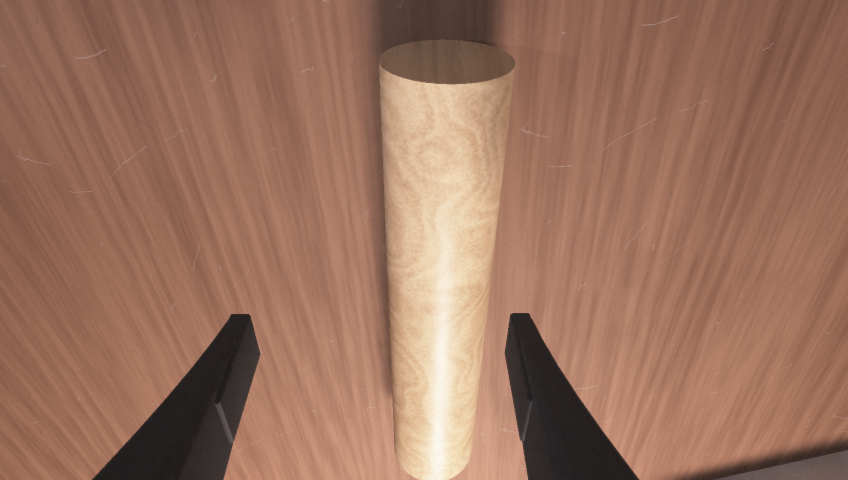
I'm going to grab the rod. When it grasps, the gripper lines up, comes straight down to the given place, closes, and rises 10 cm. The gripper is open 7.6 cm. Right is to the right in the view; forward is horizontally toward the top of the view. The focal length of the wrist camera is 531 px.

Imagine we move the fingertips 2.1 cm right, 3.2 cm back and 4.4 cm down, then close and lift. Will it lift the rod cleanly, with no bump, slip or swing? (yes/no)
yes

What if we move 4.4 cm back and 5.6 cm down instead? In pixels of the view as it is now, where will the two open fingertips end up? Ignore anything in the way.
[305, 309] and [479, 308]

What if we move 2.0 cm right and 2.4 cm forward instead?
[314, 273] and [588, 273]

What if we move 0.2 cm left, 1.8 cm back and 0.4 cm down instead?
[262, 363] and [494, 363]
